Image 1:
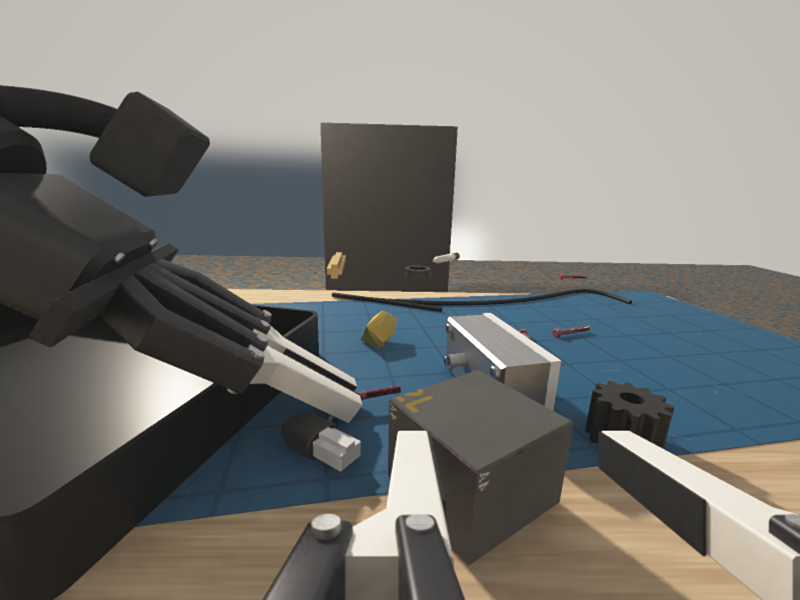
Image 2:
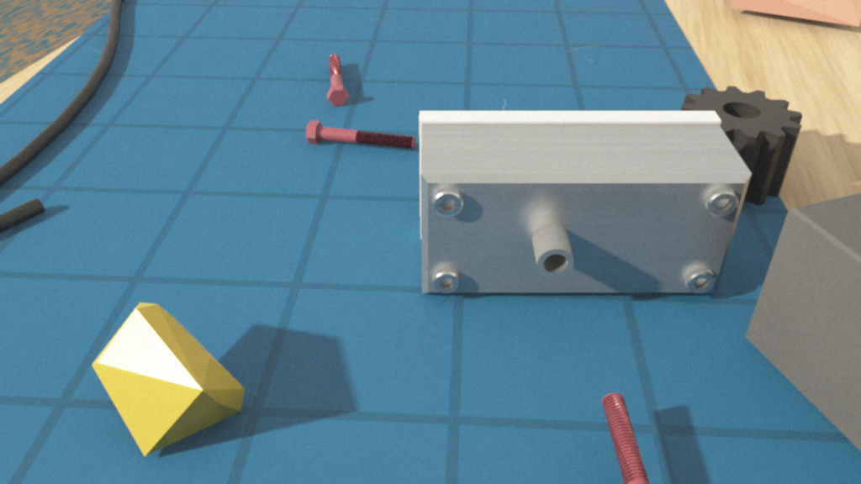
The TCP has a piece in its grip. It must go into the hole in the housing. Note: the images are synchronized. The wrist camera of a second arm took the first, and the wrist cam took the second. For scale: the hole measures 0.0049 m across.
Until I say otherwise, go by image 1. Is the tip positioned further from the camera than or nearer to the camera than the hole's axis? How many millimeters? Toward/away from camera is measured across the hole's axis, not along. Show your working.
Image 1: tip at (400, 388), hole at (448, 361)
Image 2: tip at (612, 399), hole at (555, 263)
Let g be the gap along the axis, d the offset away from image 1's camera, and s the offset downward in image 1
s ≈ 11.3 mm
In image 1 it looks 25.7 mm out along the axis: 0.94 g + 0.35 d - 0.01 s = 25.7
In image 2 it looks 4.8 mm across the axis (right is positive): -0.97 d + 0.24 s = 4.8
Solving: g = 28.3 mm, d = -2.2 mm
=> nearer, 2.2 mm

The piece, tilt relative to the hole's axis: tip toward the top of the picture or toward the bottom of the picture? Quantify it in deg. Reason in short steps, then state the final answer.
Tip at (400, 388)
20 mm back along its center line: (360, 396)
If it were straight, that would be at (360, 393)
The difference has a component of 2.8 px toward the bottom of the picture
At about 2.09 px/mm, that's 2.8 / 2.09 = 1.3 mm
Its tail end leans asin(1.3 / 20) = 4° that way, so its tip points toward the top of the picture
=> up, 4°

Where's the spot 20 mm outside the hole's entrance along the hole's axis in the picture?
(412, 365)

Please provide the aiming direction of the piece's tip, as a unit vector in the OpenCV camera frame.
[0.96, -0.11, 0.27]

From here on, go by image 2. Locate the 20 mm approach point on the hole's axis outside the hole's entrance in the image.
(570, 331)

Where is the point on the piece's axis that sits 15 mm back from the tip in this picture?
(633, 472)

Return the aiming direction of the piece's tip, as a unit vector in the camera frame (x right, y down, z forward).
[-0.04, -0.63, 0.77]

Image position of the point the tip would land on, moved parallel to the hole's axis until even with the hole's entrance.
(586, 296)

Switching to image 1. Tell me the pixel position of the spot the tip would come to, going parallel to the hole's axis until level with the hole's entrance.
(452, 383)
